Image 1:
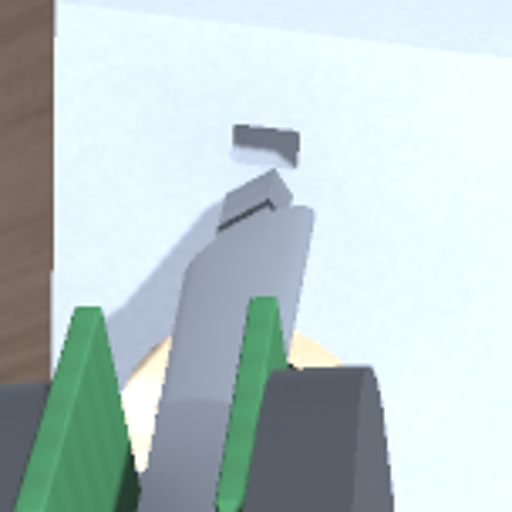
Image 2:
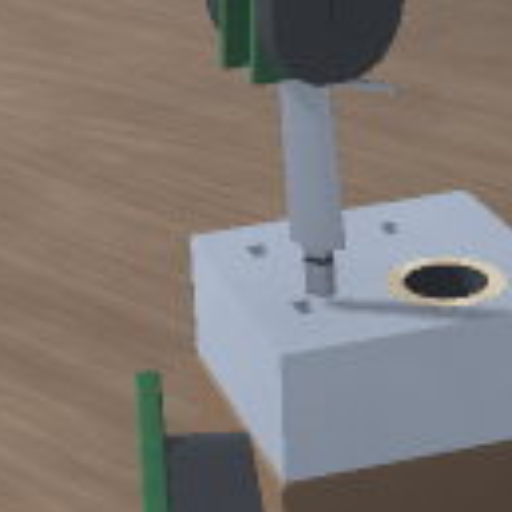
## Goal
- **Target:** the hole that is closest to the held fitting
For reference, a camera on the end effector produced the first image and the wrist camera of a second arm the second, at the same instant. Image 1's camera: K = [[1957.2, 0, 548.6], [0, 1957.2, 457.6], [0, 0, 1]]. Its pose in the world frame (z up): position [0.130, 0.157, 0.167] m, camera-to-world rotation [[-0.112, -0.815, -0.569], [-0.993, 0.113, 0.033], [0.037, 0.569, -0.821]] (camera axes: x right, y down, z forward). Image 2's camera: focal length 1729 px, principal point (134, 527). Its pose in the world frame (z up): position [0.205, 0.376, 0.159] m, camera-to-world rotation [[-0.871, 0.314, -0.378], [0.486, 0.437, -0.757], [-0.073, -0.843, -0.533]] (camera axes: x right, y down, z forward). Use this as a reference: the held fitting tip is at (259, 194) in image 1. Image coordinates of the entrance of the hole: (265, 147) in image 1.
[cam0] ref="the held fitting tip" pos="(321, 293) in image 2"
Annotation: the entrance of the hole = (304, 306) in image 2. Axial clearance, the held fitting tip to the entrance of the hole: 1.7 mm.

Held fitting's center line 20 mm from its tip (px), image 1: (232, 331)
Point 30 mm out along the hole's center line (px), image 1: (220, 388)
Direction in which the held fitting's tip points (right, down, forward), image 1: [-0.05, -0.52, 0.85]
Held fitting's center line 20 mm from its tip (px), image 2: (311, 167)
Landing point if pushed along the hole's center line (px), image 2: (321, 303)
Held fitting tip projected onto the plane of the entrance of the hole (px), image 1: (261, 182)
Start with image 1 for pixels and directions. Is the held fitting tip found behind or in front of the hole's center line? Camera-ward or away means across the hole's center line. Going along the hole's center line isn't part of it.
Behind
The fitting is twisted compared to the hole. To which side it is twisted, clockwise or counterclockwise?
Counterclockwise
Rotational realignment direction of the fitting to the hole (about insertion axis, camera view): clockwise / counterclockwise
clockwise
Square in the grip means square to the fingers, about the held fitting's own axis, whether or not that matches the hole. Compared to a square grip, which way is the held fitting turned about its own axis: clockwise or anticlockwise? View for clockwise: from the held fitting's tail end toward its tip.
Anticlockwise
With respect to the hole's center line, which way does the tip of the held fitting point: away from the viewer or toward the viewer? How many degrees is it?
Away, 4°
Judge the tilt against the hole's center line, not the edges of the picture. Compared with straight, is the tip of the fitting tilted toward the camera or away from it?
The tip is tilted 4° away from the camera.
